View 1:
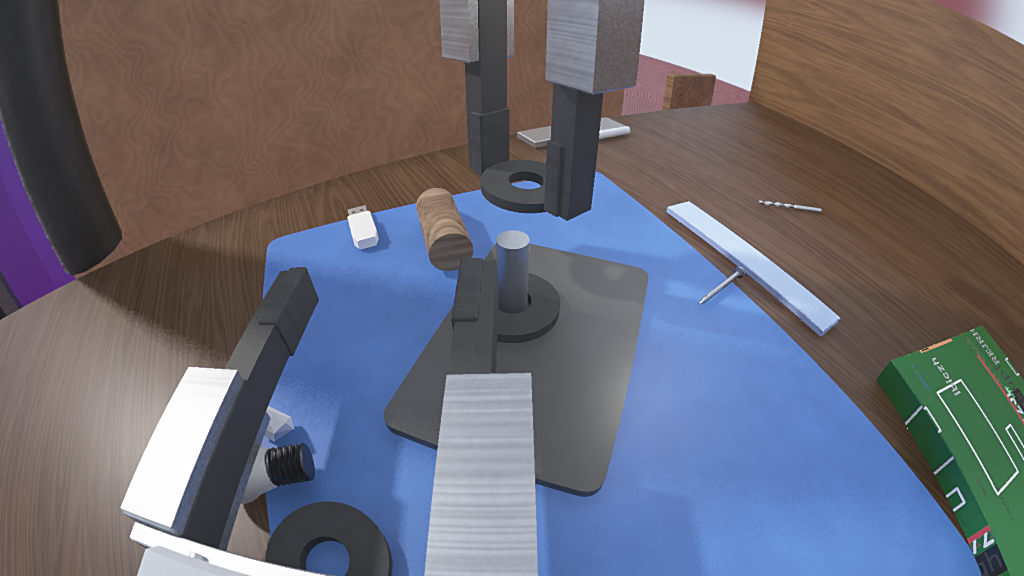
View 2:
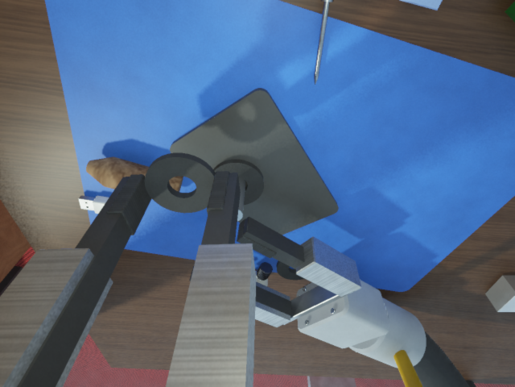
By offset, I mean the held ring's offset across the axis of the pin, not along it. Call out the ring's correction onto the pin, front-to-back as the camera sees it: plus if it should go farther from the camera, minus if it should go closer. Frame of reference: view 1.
-40.7 mm
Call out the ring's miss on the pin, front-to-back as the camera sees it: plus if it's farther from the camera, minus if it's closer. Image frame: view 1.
+40.7 mm
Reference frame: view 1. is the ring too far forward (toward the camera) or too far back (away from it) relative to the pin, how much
too far back, 40.7 mm
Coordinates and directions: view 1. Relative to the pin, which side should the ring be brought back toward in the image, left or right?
Left
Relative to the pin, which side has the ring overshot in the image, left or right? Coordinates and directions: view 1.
Right
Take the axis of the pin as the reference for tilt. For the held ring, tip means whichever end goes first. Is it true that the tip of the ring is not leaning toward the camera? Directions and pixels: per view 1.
Yes
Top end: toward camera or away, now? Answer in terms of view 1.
toward
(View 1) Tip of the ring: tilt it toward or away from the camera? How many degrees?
Toward, 3°
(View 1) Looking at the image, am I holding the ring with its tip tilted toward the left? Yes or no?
Yes
